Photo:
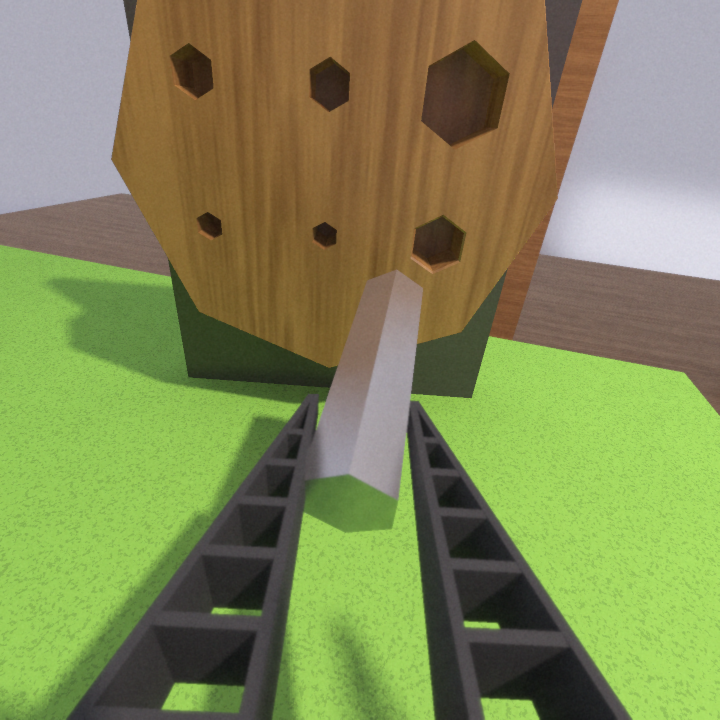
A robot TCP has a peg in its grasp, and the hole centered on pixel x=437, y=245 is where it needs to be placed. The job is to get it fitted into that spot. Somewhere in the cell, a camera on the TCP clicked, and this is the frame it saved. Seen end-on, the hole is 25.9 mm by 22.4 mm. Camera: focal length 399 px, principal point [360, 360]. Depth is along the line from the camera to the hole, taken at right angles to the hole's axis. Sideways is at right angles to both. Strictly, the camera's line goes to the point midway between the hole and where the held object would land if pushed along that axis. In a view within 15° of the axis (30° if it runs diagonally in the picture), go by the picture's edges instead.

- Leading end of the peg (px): [393, 298]
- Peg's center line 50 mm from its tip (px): [374, 384]
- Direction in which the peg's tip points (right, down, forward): [0.18, -0.63, 0.75]
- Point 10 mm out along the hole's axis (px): [441, 251]
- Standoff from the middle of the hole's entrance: 40.8 mm
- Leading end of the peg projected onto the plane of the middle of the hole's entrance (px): [388, 265]
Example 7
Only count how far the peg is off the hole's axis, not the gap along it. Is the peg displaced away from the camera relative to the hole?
Yes
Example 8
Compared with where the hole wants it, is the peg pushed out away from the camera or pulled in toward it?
Pushed out
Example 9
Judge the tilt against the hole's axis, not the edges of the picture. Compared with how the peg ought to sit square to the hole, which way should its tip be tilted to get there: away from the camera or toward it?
Away from the camera
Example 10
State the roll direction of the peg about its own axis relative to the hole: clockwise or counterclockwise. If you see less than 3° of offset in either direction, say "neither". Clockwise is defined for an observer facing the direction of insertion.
neither
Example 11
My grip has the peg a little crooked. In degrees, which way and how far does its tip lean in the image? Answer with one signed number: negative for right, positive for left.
-12°
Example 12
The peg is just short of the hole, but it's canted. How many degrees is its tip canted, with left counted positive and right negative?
-12°
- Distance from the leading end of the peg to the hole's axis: 24.8 mm
